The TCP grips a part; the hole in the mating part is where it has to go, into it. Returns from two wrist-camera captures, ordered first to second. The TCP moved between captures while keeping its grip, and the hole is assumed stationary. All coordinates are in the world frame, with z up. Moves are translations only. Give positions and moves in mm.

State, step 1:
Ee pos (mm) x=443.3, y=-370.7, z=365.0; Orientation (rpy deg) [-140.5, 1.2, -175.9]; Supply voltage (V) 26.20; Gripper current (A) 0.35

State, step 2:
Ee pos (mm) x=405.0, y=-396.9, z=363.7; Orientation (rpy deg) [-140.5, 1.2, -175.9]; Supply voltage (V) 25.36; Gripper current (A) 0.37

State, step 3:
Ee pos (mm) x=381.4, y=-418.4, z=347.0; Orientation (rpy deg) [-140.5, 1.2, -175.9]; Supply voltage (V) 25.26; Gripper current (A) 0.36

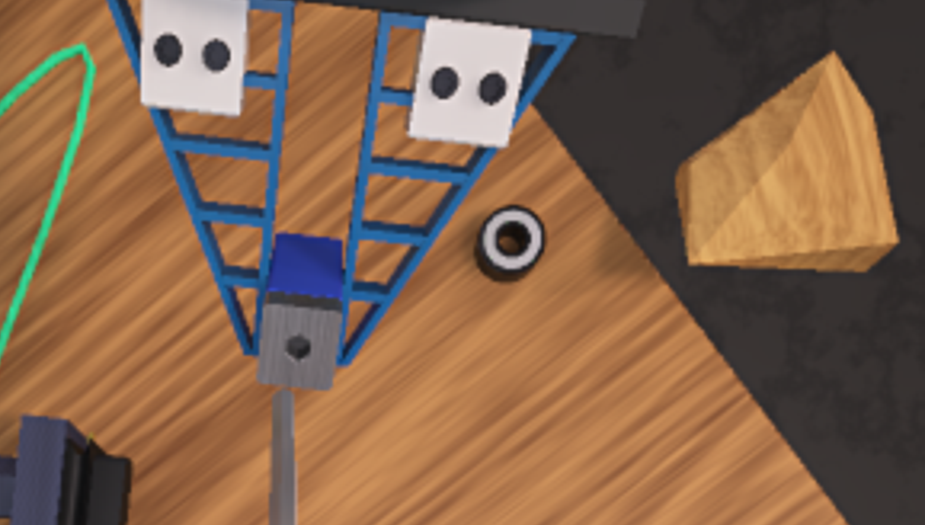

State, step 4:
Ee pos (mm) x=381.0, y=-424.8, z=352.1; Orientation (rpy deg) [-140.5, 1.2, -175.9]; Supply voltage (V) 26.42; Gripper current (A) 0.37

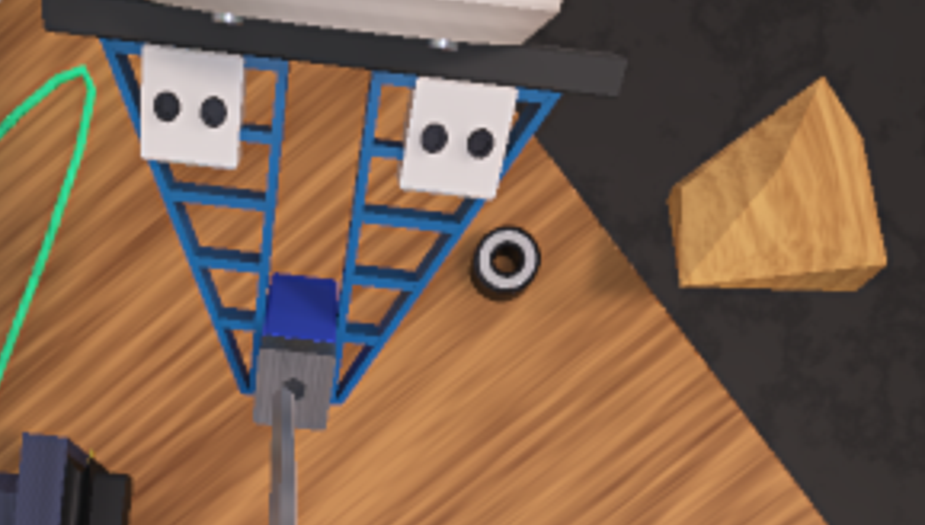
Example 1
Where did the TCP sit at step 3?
x=381.4, y=-418.4, z=347.0

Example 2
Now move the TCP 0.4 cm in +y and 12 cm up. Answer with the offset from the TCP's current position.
x=0.0, y=4.0, z=120.0
